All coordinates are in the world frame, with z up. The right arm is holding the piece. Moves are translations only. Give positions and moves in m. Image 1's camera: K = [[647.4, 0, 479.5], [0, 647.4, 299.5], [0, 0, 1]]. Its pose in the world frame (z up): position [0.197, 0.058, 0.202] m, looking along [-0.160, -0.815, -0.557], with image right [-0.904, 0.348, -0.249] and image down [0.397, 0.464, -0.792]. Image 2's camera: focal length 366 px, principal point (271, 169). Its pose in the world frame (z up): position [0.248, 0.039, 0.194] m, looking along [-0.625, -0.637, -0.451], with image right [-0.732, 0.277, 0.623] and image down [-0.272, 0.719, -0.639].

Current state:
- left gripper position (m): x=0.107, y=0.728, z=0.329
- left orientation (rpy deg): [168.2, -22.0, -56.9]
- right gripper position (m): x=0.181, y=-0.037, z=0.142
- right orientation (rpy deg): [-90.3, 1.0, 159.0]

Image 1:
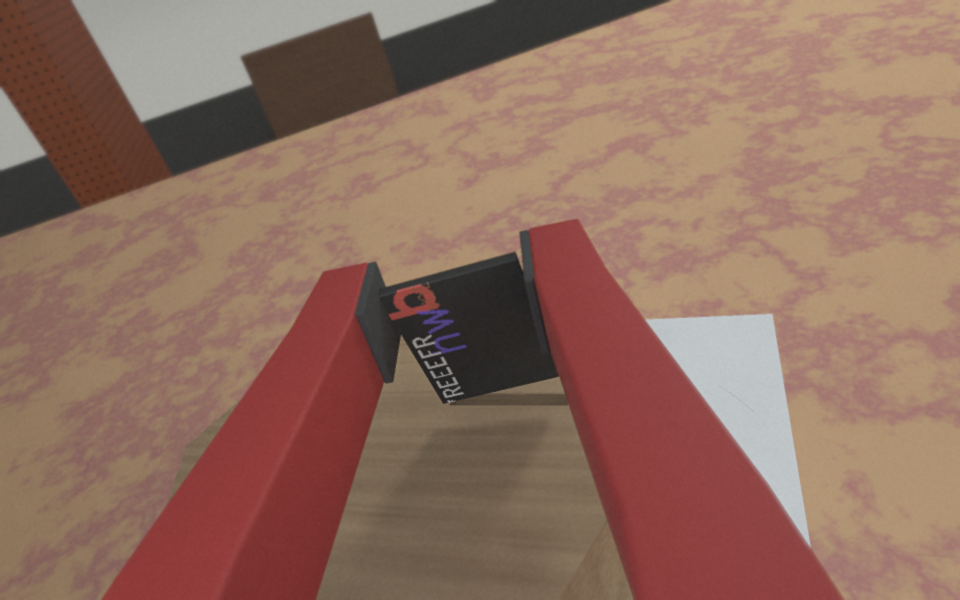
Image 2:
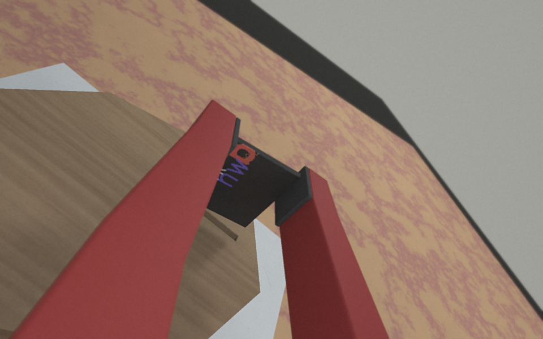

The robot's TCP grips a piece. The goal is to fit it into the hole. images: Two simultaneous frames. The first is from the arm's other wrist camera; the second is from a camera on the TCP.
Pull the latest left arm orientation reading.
[168.2, -22.0, -56.9]
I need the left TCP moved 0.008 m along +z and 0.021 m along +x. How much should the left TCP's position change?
x=0.021, y=0.000, z=0.008
